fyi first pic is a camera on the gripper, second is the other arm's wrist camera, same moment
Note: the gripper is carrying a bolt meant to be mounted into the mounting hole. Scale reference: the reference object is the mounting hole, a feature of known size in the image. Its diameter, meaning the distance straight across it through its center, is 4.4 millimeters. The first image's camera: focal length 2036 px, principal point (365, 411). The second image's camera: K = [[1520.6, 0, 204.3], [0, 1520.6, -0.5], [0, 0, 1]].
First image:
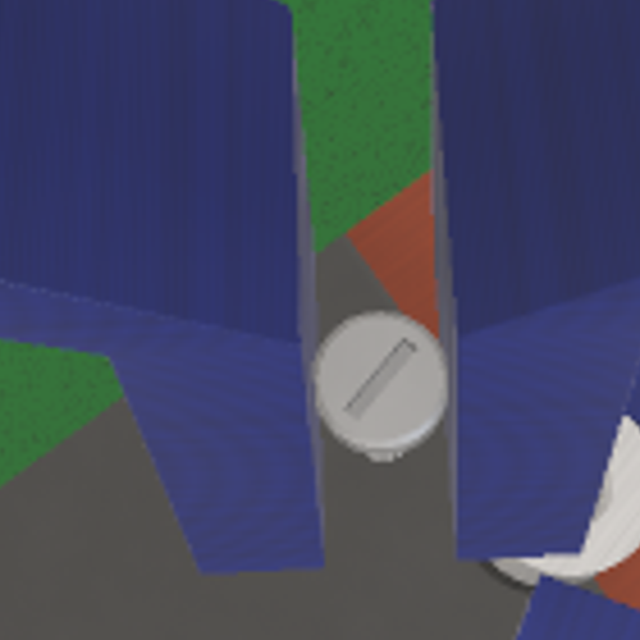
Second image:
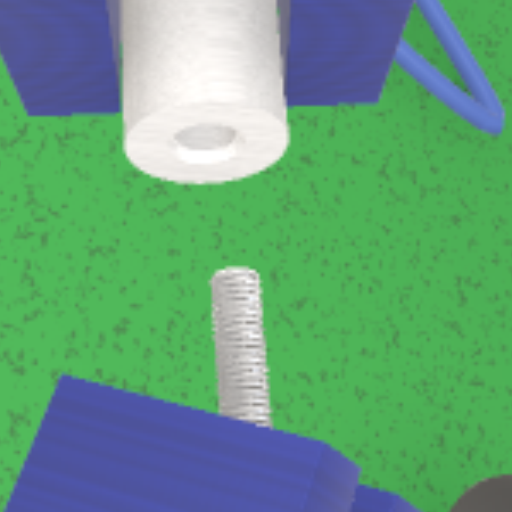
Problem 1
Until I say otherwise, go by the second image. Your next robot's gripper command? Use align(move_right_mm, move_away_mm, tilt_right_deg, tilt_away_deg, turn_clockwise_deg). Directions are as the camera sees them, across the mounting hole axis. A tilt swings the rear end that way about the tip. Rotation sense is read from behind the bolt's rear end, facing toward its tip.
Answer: align(-1.5, -12.9, 0, -1, 0)
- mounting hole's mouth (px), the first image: (570, 485)
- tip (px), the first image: (383, 431)
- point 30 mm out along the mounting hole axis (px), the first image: (631, 425)
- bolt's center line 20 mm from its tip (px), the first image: (381, 383)
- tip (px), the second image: (234, 276)
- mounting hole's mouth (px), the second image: (206, 144)
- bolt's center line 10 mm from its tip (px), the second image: (244, 399)
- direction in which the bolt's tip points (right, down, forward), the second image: [-0.06, -0.83, 0.56]
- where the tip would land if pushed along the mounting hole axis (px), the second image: (231, 222)
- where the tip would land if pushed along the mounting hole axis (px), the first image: (382, 440)
